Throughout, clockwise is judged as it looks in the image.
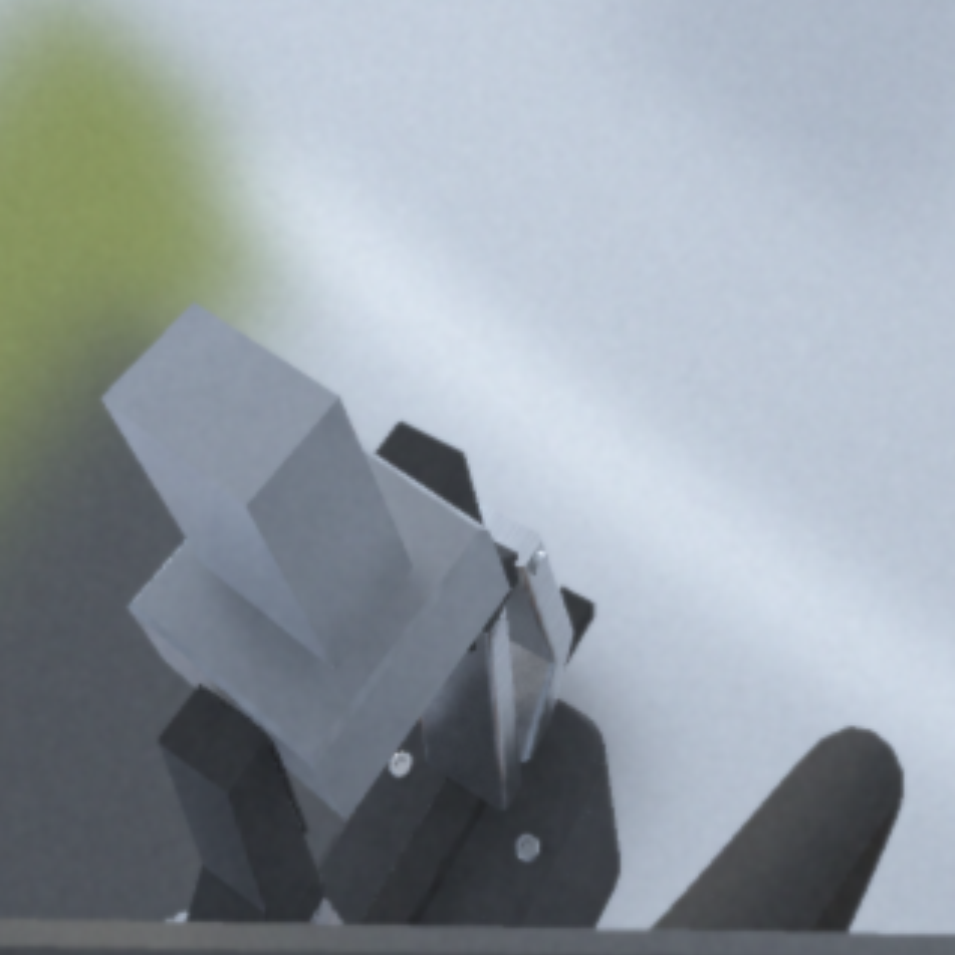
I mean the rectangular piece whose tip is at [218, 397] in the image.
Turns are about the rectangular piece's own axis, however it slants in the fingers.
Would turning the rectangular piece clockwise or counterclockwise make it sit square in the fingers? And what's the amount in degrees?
Counterclockwise, 6°
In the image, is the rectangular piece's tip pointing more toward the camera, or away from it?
Toward
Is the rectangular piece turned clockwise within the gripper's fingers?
Yes
